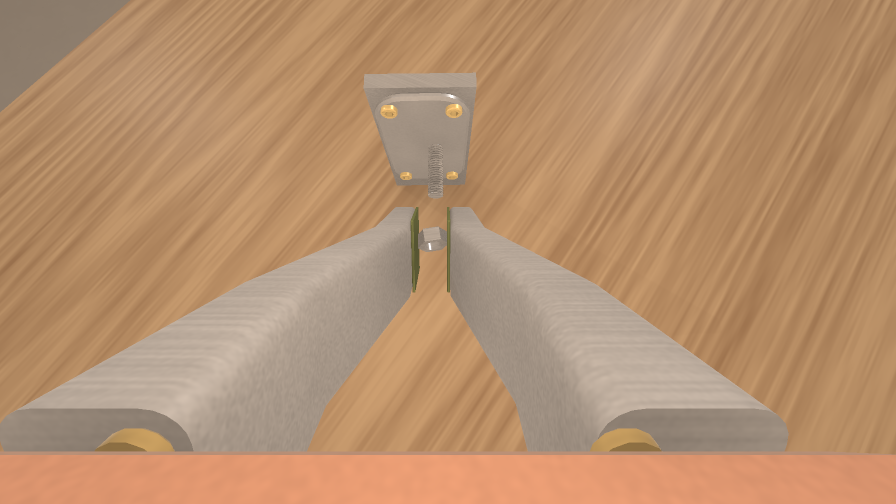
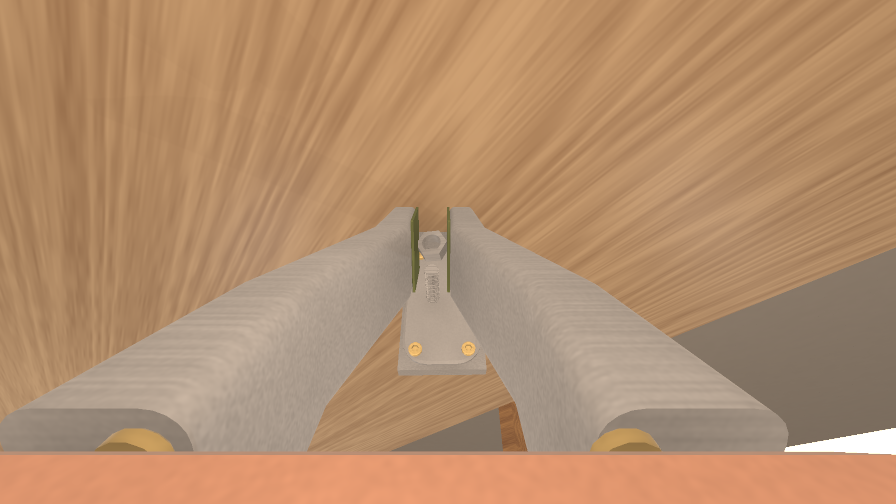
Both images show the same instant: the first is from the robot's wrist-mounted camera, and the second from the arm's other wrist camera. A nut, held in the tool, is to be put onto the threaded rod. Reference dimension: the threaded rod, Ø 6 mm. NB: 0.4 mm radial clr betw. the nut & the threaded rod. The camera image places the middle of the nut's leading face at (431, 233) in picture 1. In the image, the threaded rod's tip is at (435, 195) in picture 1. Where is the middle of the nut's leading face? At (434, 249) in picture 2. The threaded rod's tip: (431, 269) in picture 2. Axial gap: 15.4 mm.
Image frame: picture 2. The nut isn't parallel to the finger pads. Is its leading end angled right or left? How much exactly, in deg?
9° right
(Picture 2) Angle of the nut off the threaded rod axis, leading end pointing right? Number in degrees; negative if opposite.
9
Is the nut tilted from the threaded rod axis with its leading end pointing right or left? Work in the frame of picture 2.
right
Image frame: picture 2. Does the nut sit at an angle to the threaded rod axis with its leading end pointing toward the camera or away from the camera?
away
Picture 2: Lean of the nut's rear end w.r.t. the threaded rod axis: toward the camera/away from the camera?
toward
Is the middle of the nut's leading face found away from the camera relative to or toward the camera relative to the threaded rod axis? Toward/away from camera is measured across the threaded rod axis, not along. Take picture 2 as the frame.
toward
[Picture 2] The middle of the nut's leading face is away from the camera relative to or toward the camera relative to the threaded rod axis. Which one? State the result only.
toward
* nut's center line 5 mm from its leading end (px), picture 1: (433, 245)
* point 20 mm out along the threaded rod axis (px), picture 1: (435, 247)
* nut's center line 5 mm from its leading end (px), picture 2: (431, 242)
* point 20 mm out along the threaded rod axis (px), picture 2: (429, 235)
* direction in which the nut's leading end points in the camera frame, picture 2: [0.16, 0.53, 0.83]
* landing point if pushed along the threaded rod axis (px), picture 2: (435, 275)
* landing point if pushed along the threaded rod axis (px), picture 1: (431, 193)
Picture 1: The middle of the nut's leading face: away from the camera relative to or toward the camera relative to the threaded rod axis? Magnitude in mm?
2.8 mm toward
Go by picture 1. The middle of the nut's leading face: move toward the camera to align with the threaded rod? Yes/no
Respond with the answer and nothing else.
no
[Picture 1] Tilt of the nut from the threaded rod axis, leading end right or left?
left
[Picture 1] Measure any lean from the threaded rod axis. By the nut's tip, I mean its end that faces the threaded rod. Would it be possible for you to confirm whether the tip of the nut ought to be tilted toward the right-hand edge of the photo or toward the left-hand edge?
It ought to be tilted toward the right-hand edge.
